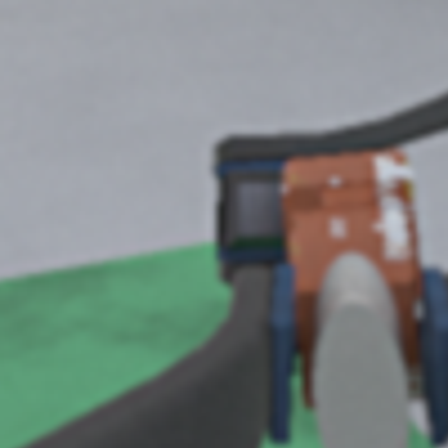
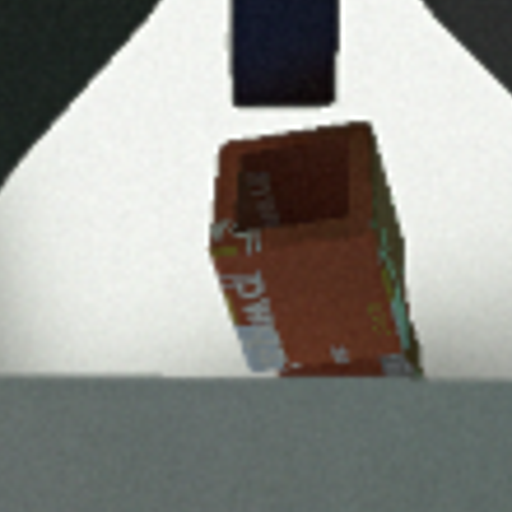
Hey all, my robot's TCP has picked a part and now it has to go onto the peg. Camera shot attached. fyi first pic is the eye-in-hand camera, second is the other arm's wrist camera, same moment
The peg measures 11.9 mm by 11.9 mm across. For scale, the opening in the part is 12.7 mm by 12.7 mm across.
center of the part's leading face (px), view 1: [351, 213]
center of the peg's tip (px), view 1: [265, 209]
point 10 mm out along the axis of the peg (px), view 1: [267, 208]
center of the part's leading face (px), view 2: [292, 184]
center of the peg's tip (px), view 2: [279, 89]
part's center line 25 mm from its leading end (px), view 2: [341, 344]
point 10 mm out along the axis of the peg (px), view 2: [278, 161]
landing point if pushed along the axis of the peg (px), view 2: [293, 156]
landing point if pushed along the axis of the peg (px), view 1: [349, 213]
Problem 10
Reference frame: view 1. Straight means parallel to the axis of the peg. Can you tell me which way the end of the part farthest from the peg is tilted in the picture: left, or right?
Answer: Left
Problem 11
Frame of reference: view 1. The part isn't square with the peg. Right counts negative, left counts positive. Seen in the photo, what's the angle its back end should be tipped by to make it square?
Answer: -4°
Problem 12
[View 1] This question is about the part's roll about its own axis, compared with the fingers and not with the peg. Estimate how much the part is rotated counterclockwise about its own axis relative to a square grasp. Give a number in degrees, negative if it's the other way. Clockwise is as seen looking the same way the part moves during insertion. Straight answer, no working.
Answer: 6
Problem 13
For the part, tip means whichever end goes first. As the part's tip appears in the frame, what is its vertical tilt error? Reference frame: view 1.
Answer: Tip tilted up
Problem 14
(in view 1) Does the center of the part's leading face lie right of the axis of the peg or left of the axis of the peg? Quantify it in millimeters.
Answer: right, 12.8 mm
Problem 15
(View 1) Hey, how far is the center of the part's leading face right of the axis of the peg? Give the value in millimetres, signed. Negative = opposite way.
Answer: 12.8
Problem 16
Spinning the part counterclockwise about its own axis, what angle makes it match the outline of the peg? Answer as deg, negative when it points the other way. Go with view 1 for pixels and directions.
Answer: -7
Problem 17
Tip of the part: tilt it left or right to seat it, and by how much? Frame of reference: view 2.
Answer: Right by 14°
